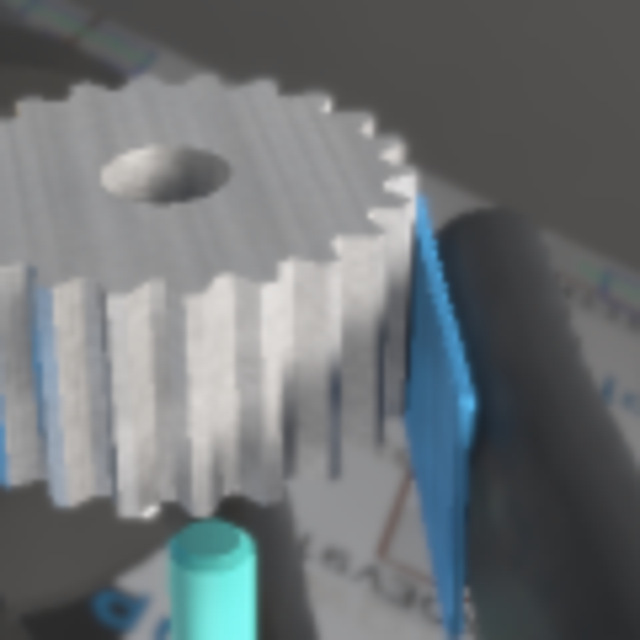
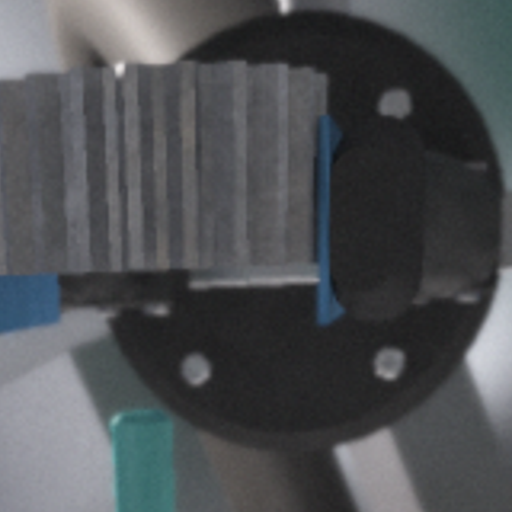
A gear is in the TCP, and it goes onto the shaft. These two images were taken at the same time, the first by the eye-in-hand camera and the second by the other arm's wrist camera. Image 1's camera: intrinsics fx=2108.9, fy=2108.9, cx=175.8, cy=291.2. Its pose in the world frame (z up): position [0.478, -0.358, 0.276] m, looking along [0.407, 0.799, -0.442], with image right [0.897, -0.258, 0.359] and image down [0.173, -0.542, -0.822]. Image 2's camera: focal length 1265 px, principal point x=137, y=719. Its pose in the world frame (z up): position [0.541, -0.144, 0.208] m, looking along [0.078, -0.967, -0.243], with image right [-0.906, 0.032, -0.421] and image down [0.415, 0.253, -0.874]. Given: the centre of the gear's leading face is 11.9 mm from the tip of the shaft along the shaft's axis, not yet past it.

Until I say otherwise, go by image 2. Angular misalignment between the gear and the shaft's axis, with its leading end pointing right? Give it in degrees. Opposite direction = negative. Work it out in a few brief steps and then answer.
Leading end at x=156, y=269
10 mm back along its center line: x=152, y=141
If it were straight, that would be at x=151, y=141
The difference has a component of 1.0 px right
At about 12.08 px/mm, that's 1.0 / 12.08 = 0.1 mm
Its tail end leans asin(0.1 / 10) = 1° that way, so its leading end points left
Answer: -1
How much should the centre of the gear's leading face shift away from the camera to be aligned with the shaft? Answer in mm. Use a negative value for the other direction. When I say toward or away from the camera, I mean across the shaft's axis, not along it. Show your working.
Image 2: leading end at x=156, y=269, shaft at x=140, y=412
Image 1: leading end at x=175, y=380, shaft at x=210, y=538
Let g be the gap along the axis, d the offset away from image 2's camera, and s the offset to the right in image 2
s ≈ 1.8 mm
In image 2 it looks 11.8 mm out along the axis: 0.99 g + 0.1 d = 11.8
In image 1 it looks 9.6 mm out along the axis: 0.81 g - 0.58 d - 0.13 s = 9.6
Solving: g = 11.9 mm, d = -0.3 mm
Answer: 0.3
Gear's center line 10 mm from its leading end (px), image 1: x=168, y=235
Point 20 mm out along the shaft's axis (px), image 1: x=203, y=263
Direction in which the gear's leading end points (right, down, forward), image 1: [0.04, 0.87, 0.49]
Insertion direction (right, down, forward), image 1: [0.03, 0.87, 0.49]
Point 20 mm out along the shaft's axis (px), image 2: x=130, y=167
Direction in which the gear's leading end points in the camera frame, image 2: [0.04, 0.94, 0.34]
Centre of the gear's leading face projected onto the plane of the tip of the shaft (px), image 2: x=161, y=411
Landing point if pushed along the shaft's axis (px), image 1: x=180, y=539
